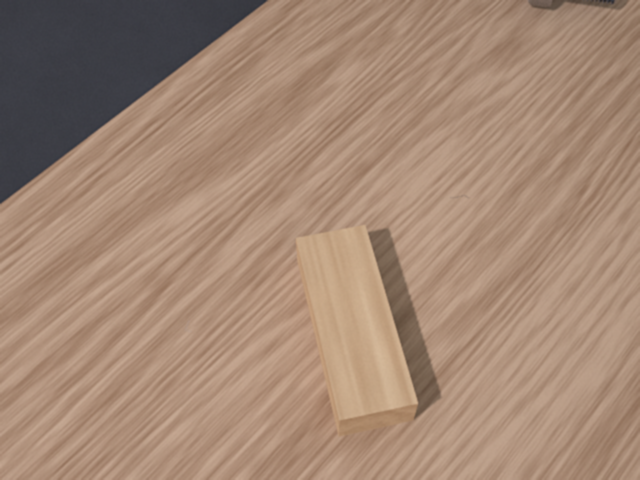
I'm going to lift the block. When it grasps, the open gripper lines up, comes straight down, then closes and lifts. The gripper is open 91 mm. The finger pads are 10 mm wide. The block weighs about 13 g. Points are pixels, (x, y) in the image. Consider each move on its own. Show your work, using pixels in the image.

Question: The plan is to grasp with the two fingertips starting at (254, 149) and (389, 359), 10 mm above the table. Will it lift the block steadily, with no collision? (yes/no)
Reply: Way in: a finger hits the block at (401, 348).
Answer: no

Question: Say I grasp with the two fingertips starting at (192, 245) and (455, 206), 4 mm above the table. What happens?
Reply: Way in: clear.
Between the pads: nothing. They close 3 mm to the side of it.
Answer: The fingers miss it, and close on air.

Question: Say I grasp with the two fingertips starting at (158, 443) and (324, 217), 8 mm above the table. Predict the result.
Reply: Way in: clear.
The fingers overlap it by 7 mm from their tips.
They only catch its edge, so the first finger pushes it aside.
Answer: A finger catches its edge, and pushes it aside.
